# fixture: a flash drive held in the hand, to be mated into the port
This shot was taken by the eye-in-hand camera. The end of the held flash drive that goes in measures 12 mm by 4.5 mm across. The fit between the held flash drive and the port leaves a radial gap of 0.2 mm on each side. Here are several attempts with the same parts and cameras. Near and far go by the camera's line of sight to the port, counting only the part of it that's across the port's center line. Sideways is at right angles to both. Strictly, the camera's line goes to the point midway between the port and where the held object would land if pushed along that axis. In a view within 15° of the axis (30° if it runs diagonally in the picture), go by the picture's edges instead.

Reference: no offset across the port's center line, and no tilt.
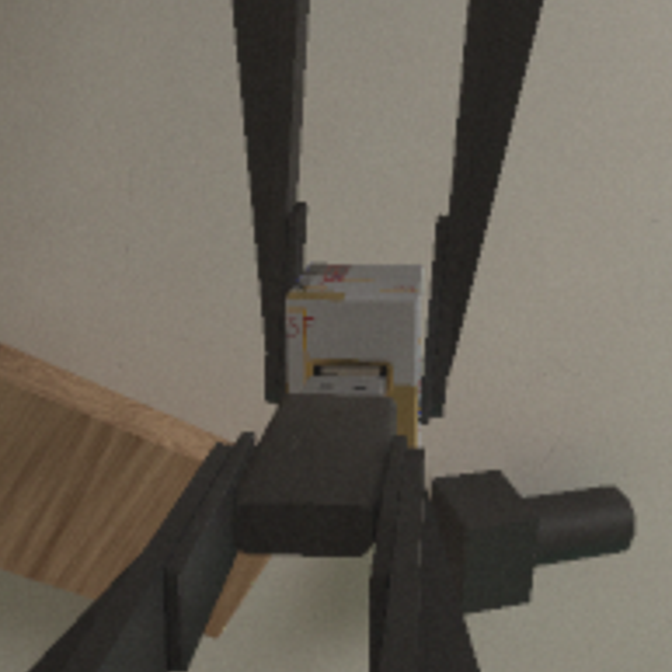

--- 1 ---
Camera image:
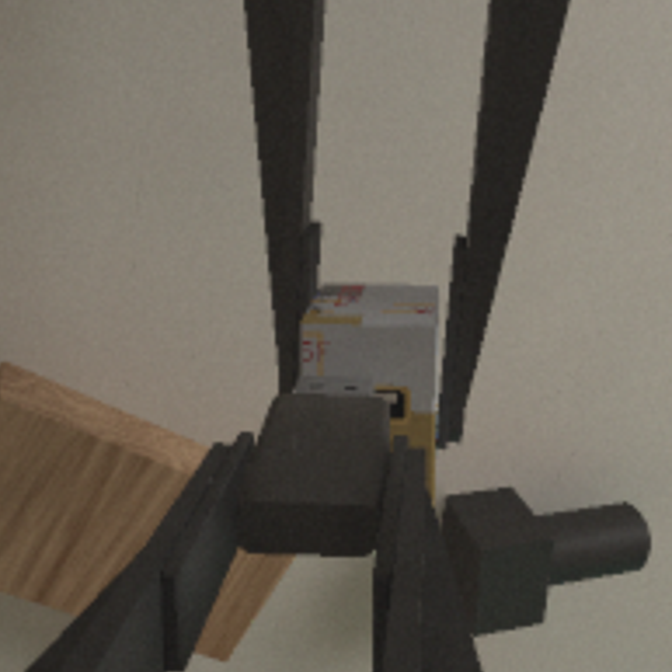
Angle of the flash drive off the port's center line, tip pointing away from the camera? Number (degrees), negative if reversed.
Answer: 1

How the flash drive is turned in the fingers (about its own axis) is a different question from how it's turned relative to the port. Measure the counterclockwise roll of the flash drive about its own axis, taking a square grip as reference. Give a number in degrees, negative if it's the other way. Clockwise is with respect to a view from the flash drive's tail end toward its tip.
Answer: -2

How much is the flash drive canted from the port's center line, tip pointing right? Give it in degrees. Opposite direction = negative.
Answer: -3

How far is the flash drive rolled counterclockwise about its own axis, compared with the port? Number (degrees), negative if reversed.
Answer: -2
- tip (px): (335, 389)
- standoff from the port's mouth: 0 mm

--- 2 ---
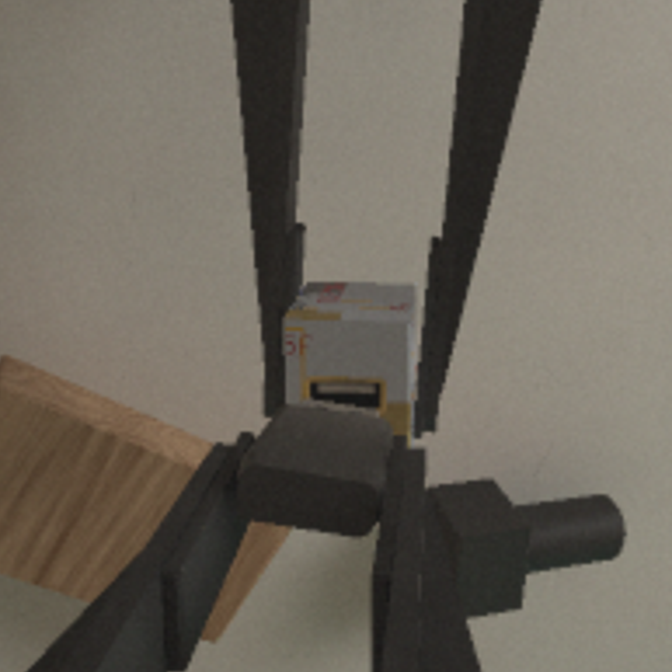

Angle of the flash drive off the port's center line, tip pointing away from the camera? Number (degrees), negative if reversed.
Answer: 10

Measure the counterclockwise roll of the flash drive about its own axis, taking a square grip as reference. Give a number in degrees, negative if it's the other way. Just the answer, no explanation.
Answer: -9

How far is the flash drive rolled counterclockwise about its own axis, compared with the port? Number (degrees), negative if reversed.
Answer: -9
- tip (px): (338, 417)
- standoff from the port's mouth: 11 mm

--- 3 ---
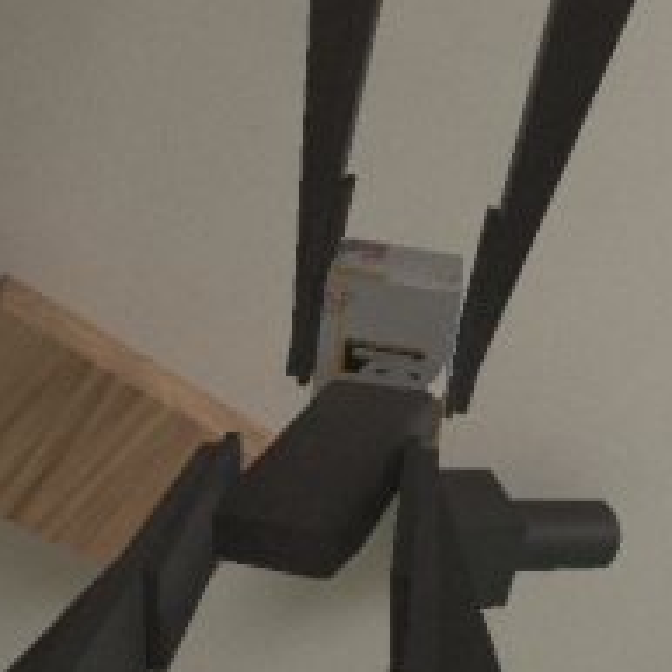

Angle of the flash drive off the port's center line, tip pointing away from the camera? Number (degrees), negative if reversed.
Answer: -9

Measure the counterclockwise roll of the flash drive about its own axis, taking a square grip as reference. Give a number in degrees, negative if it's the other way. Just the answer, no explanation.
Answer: 1

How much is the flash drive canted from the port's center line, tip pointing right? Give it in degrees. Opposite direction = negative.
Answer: 15

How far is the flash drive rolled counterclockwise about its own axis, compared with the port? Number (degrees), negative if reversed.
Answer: 8
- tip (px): (410, 371)
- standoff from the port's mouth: 2 mm

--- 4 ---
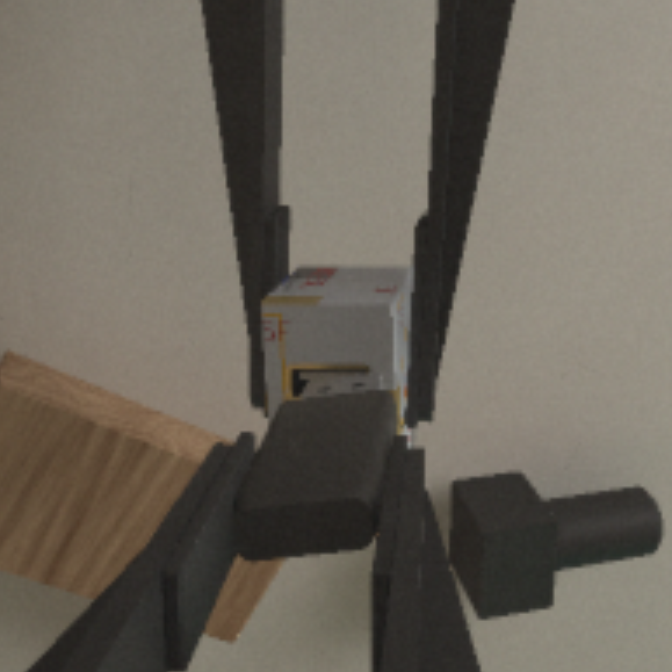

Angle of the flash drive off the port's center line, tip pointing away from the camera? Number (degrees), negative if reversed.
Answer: 2

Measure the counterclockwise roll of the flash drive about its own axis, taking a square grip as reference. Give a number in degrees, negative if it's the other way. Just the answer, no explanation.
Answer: 8

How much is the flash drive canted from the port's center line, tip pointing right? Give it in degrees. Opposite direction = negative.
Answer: -3

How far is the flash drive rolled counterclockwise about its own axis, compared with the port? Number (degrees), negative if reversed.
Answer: 6
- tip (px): (346, 389)
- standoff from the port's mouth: 3 mm

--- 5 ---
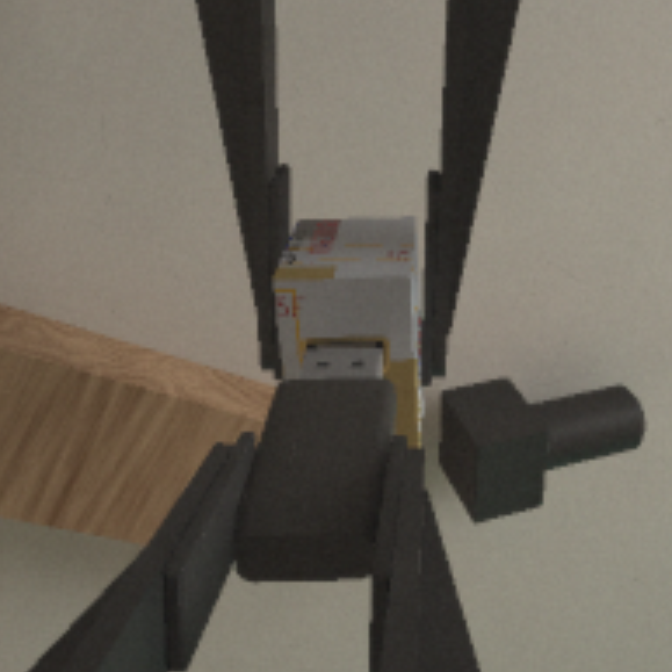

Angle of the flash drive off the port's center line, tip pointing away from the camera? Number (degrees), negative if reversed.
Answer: 0

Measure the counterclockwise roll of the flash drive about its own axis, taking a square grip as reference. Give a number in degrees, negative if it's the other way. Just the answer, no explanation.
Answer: 3

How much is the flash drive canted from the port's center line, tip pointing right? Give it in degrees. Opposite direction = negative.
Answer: 0

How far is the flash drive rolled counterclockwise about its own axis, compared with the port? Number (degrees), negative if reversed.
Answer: 0
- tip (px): (344, 360)
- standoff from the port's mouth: 2 mm

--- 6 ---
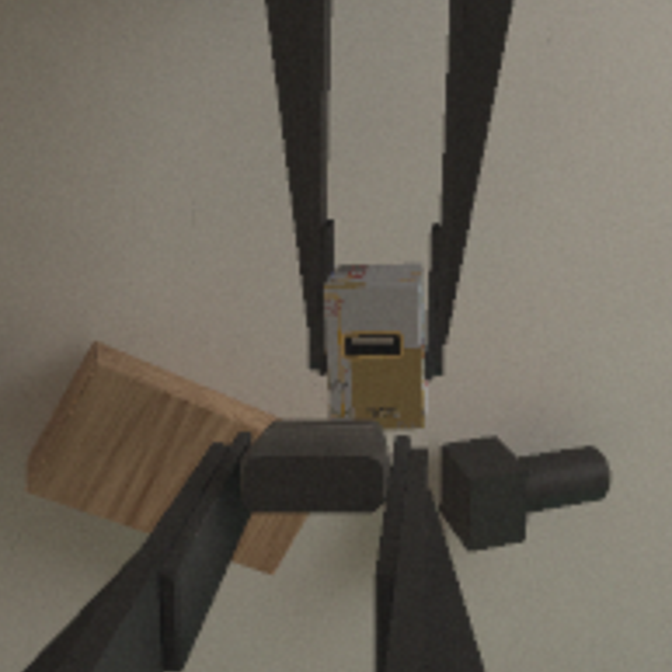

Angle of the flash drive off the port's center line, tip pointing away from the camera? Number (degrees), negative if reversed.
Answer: 14

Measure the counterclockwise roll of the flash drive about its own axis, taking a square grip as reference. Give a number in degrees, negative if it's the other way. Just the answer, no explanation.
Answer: 1

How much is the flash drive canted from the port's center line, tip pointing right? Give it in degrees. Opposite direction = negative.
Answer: -1

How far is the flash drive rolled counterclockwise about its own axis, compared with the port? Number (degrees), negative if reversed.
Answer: -3
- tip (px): (327, 433)

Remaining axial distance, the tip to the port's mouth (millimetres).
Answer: Can't tell exactly from this far: about 57 to 80 mm. A closer look would settle it.

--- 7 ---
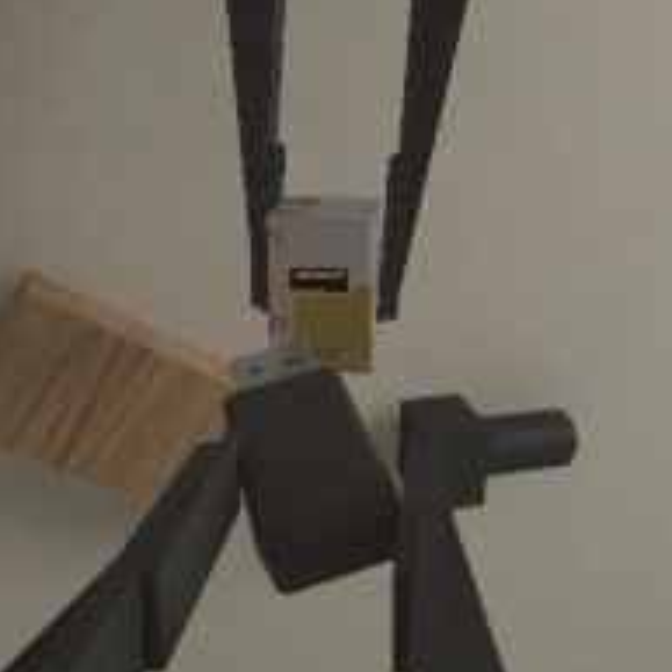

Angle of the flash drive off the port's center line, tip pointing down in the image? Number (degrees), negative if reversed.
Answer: -11

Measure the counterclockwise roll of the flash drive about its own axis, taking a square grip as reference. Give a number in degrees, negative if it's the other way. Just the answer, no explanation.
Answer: 9

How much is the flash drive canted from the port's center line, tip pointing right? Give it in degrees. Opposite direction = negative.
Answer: -19

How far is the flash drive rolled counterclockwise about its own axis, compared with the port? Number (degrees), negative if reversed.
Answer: 11
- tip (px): (269, 361)

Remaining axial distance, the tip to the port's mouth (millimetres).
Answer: Can't tell exactly when looking along the axis: about 44 to 65 mm. A look from the side would settle it.
